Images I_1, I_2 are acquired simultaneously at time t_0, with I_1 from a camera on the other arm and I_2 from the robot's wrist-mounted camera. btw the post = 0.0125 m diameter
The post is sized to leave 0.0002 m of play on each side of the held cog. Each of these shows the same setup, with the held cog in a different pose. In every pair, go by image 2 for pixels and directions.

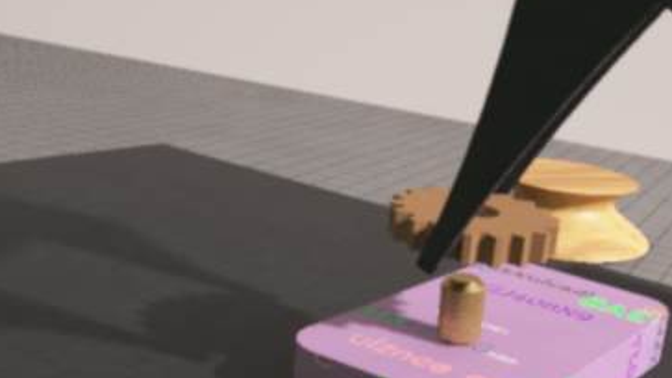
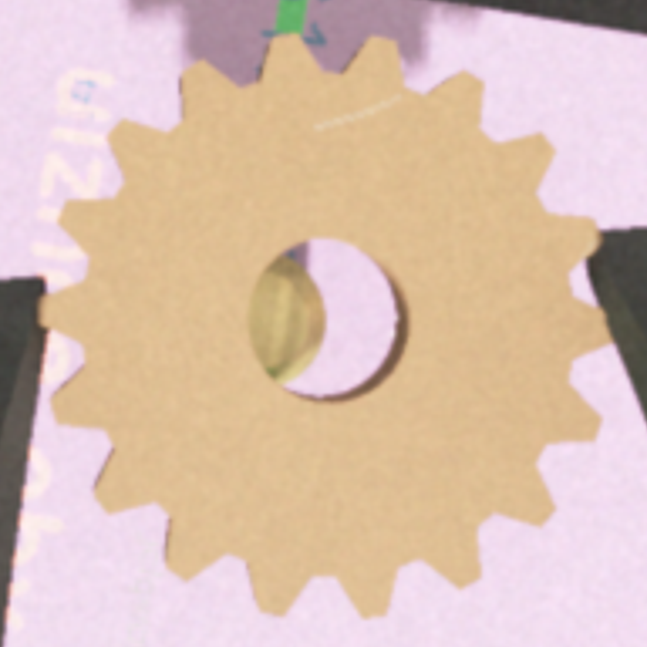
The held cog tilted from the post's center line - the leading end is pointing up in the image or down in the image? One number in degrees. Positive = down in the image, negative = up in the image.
-2

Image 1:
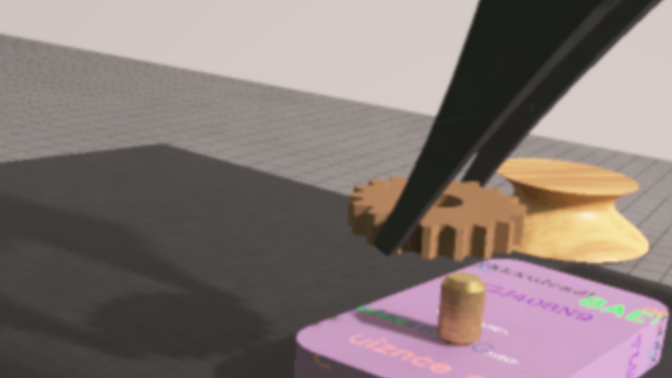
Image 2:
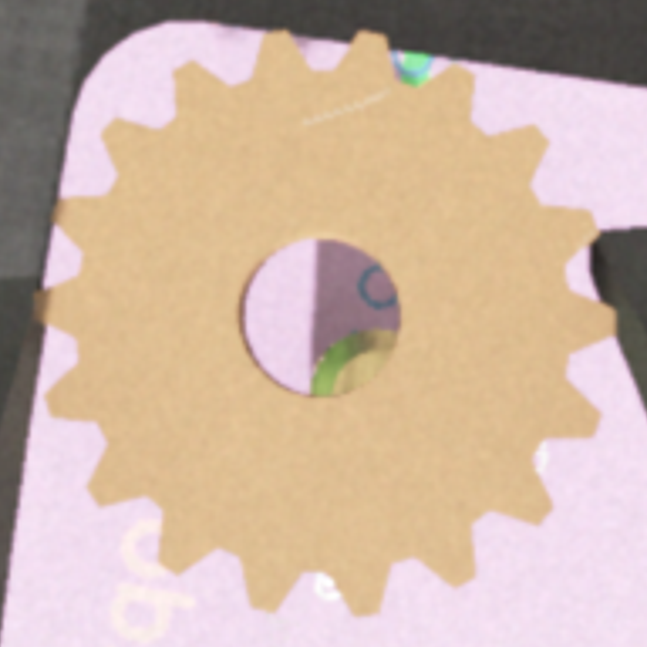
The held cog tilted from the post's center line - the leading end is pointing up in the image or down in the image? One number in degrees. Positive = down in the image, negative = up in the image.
0

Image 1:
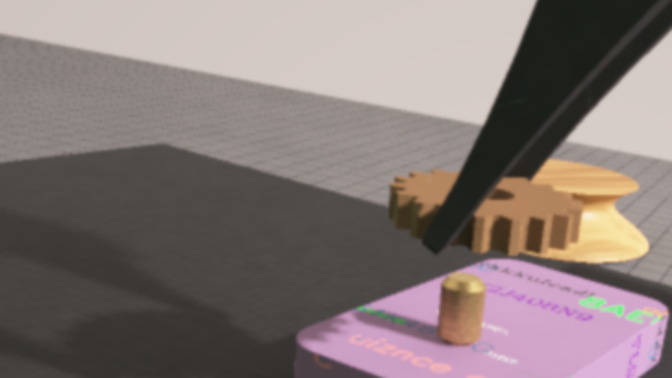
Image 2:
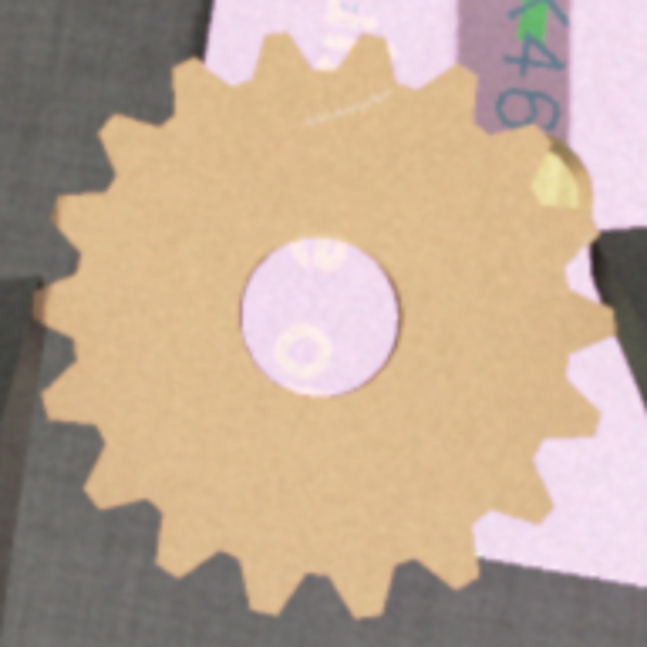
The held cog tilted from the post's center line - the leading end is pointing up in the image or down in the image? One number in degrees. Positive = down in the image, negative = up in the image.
0

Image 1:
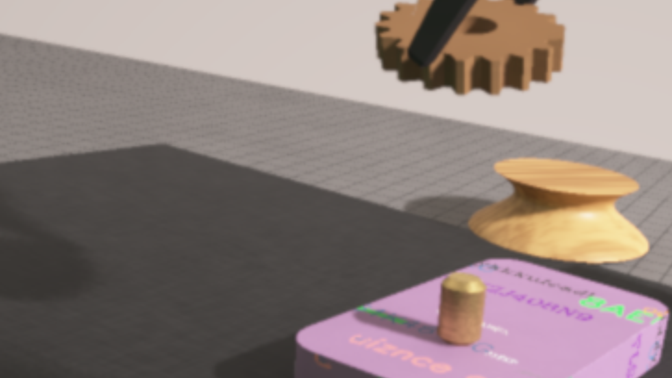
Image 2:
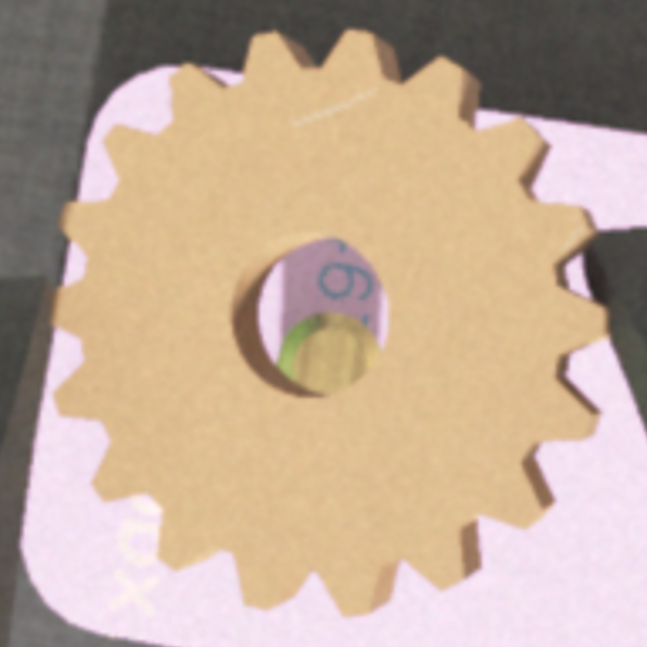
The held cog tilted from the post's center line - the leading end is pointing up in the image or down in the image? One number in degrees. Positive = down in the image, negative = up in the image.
-1

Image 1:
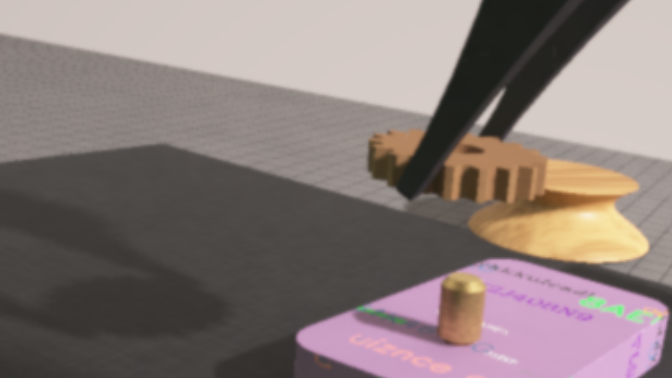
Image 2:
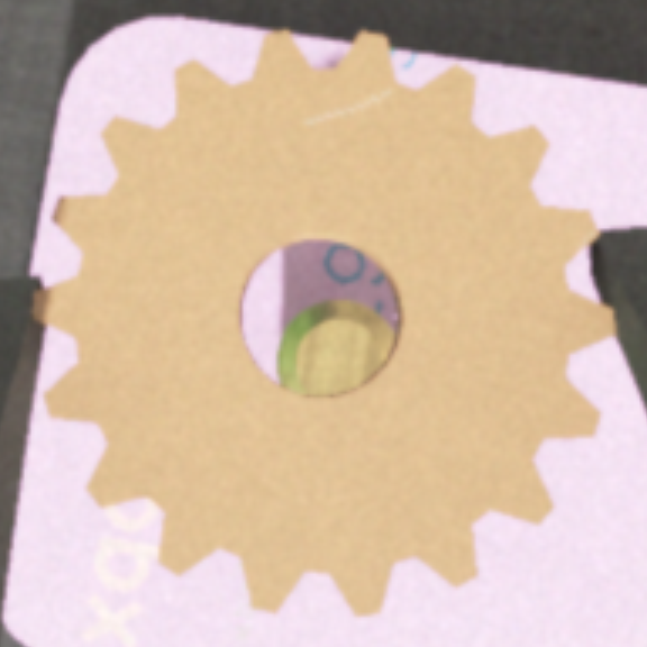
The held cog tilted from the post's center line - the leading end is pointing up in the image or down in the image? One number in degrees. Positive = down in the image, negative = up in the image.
0
